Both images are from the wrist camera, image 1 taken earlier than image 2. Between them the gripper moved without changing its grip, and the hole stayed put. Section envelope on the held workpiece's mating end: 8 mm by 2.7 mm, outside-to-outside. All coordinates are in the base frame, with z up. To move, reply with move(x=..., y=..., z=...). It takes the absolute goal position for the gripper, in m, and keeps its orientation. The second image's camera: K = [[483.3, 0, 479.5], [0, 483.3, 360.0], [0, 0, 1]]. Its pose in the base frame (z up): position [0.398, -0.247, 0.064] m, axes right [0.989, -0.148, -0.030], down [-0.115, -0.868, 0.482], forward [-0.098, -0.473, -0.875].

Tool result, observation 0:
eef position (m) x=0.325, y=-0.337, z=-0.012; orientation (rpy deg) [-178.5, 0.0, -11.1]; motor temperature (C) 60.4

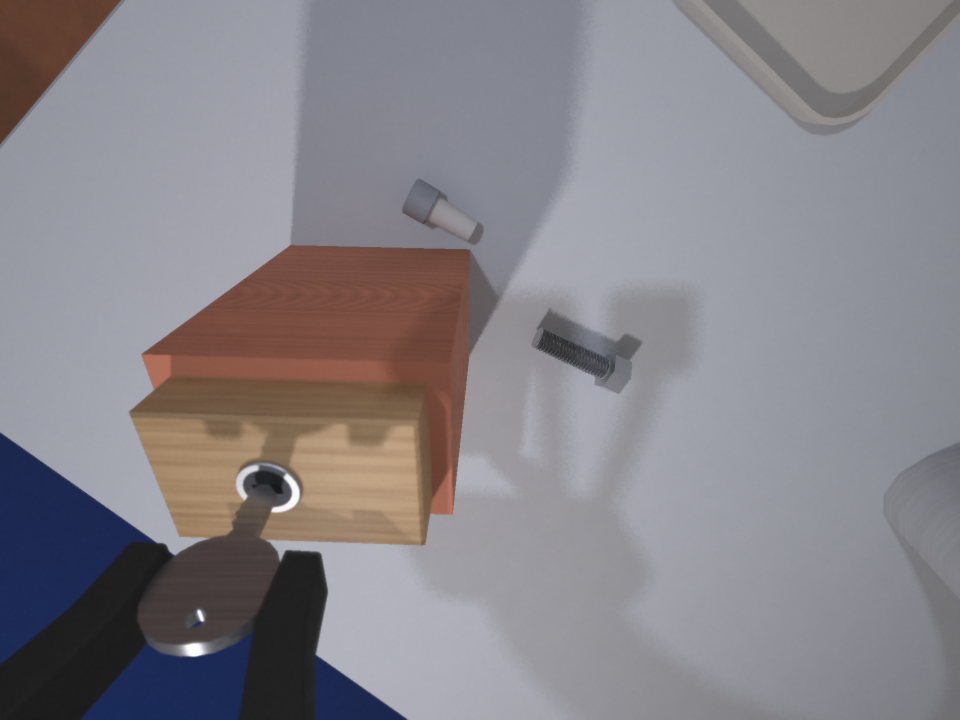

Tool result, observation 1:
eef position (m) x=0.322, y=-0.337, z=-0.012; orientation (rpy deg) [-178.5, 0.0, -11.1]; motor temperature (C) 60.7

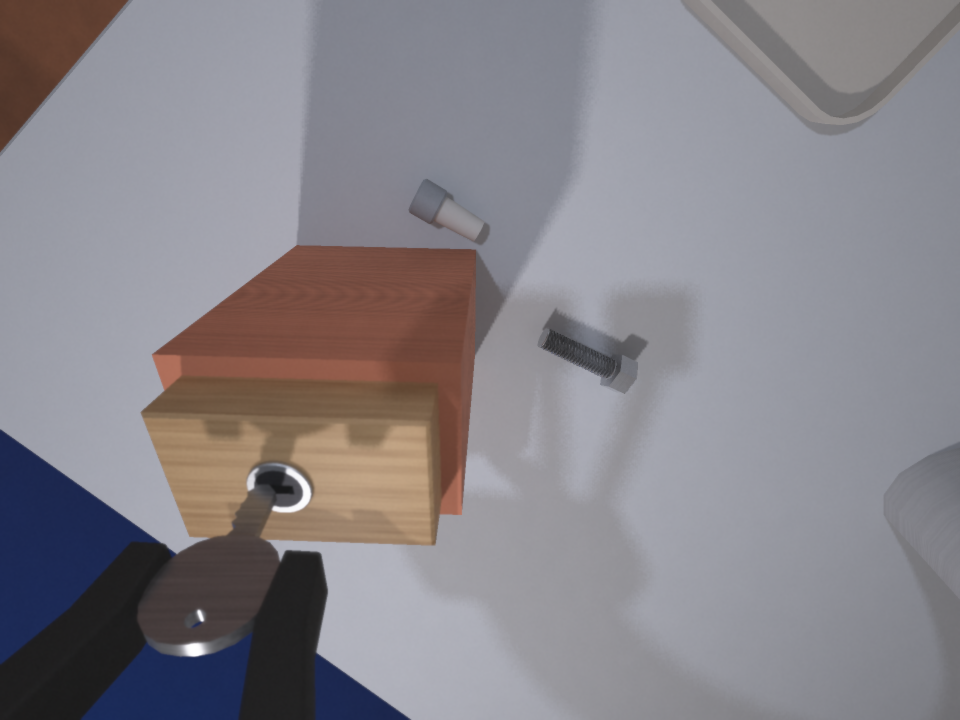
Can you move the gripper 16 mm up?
move(x=0.322, y=-0.337, z=0.004)
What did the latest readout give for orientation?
[-178.5, 0.0, -11.1]
